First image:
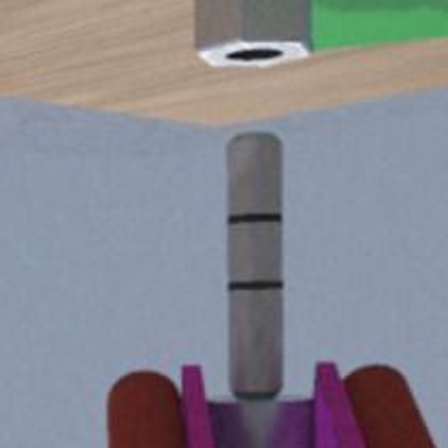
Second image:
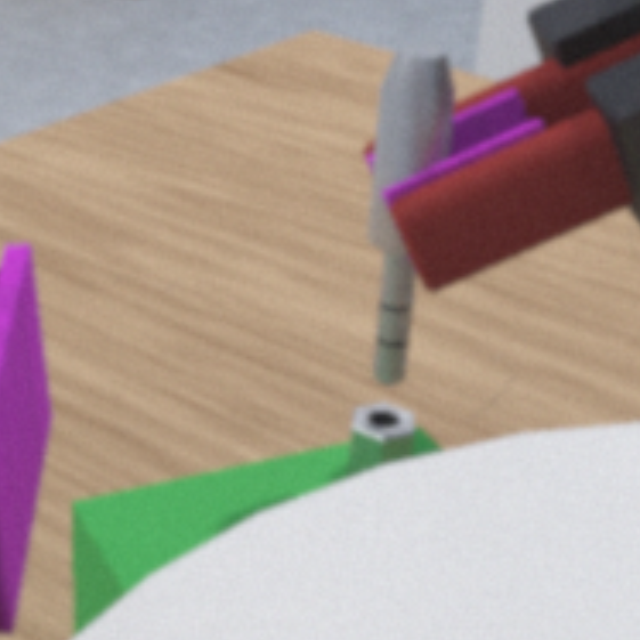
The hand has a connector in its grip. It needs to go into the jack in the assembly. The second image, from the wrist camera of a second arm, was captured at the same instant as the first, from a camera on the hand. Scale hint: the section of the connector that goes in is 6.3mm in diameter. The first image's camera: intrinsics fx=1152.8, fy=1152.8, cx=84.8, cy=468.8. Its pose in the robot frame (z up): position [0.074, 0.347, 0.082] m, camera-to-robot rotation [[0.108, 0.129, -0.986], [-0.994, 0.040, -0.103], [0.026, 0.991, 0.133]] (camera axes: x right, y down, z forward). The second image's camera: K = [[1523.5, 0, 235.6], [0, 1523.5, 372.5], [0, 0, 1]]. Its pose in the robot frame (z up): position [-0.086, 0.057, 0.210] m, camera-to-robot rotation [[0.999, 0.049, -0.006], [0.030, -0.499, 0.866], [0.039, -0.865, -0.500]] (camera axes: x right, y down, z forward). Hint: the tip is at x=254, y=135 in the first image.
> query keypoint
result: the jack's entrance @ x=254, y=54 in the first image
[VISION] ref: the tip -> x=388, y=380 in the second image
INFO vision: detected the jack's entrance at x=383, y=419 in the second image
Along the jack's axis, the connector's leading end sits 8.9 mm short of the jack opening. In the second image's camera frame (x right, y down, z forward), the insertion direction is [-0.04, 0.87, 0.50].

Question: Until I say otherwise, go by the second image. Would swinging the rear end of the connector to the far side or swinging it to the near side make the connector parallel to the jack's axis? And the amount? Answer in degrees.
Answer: 0°
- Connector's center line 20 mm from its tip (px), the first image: x=255, y=312
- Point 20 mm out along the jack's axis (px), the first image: x=255, y=234
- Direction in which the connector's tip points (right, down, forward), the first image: [-0.03, -0.99, -0.13]
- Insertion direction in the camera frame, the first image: [-0.03, -0.99, -0.13]
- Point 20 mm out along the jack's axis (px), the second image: x=392, y=329
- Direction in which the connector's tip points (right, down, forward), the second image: [-0.04, 0.87, 0.50]
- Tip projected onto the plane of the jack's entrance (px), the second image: x=384, y=419
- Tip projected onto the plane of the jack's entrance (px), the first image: x=253, y=54
